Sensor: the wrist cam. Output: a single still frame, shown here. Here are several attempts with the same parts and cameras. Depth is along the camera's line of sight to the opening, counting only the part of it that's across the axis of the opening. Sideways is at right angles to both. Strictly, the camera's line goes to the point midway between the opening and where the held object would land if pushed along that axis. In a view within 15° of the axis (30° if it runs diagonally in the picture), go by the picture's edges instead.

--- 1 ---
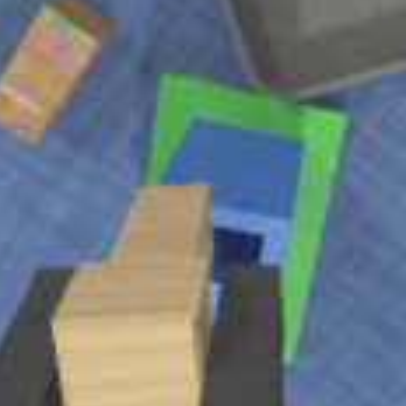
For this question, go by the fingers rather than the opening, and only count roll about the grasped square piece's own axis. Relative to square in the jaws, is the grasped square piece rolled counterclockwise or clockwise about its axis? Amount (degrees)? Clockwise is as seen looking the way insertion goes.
0 deg
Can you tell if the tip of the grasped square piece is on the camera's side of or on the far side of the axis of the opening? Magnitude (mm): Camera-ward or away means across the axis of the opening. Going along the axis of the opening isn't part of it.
10.5 mm to the camera's side
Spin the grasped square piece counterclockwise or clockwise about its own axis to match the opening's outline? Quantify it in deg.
14 deg clockwise
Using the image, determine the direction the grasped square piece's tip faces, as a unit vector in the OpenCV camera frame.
[-0.11, -0.37, 0.92]

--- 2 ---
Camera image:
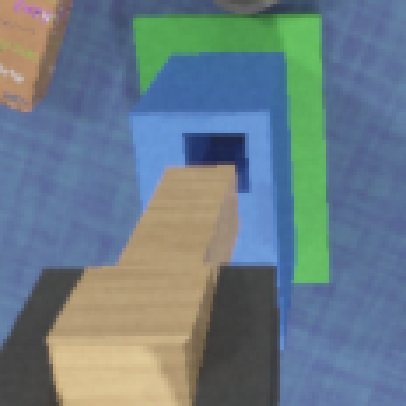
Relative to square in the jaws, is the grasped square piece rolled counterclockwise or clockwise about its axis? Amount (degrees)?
0 deg
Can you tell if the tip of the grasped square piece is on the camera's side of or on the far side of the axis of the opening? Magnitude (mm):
0.0 mm
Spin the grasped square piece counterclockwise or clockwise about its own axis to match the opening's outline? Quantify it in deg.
0 deg
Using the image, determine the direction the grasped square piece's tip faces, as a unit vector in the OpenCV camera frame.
[-0.02, -0.45, 0.89]

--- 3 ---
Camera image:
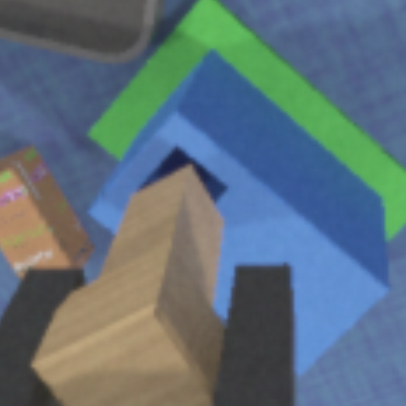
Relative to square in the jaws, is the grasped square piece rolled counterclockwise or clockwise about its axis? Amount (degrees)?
25 deg counterclockwise
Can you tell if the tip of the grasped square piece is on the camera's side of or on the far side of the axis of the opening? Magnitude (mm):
1.8 mm to the far side
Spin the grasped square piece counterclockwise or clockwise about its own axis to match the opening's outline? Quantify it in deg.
21 deg counterclockwise
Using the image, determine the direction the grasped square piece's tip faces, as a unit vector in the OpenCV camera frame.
[-0.10, -0.41, 0.91]

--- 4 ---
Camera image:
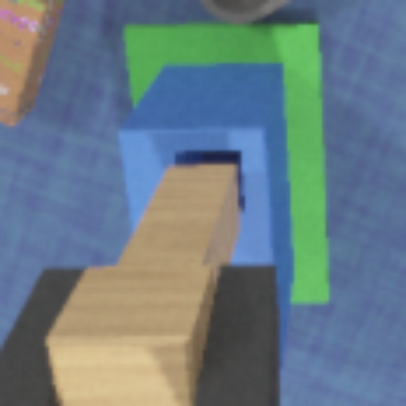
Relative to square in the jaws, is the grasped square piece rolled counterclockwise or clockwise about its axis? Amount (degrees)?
0 deg
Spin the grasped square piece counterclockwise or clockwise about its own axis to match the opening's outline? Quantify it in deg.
0 deg
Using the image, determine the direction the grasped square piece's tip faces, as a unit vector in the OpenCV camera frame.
[-0.02, -0.45, 0.89]

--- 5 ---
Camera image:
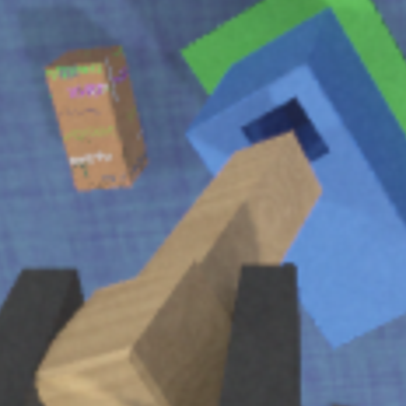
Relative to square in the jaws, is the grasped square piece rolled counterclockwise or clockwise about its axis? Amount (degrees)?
24 deg counterclockwise
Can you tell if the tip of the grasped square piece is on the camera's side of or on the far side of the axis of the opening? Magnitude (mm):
2.4 mm to the far side
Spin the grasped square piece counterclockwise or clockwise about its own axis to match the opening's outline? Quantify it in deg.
7 deg counterclockwise
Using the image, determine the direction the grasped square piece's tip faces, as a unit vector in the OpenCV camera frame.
[0.22, -0.55, 0.81]

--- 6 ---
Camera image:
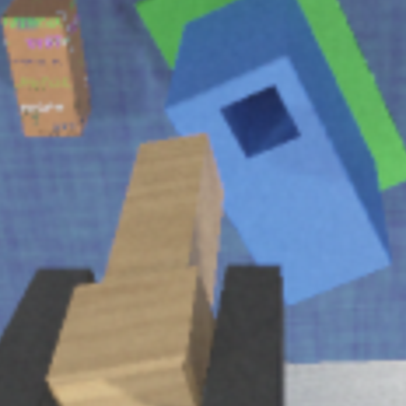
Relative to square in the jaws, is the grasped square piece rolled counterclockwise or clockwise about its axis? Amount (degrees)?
8 deg counterclockwise
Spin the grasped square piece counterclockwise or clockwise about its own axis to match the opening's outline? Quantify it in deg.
14 deg counterclockwise
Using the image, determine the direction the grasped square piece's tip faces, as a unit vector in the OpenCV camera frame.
[-0.08, -0.57, 0.82]

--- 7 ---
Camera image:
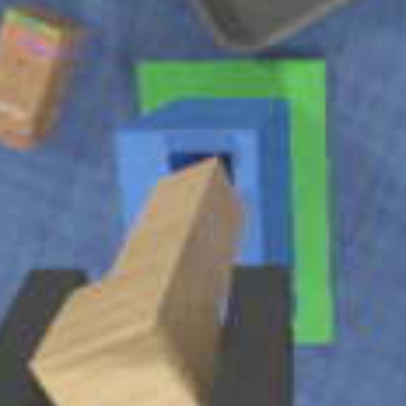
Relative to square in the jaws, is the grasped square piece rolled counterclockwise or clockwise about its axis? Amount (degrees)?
22 deg counterclockwise
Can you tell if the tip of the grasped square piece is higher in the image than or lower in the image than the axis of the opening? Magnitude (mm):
0.1 mm lower
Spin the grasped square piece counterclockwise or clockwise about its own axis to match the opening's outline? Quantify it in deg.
22 deg clockwise
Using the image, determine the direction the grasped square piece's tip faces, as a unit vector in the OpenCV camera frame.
[-0.02, -0.45, 0.89]

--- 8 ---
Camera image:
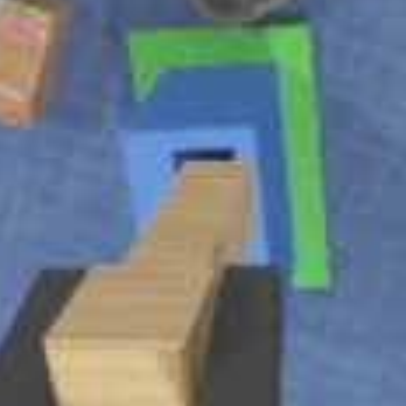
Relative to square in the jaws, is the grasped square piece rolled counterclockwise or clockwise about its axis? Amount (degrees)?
0 deg
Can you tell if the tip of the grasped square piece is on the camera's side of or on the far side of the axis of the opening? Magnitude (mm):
9.1 mm to the camera's side
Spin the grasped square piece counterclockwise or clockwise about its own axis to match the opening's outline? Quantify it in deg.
2 deg counterclockwise
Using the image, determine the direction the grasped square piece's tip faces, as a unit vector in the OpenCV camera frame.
[0.03, -0.47, 0.88]
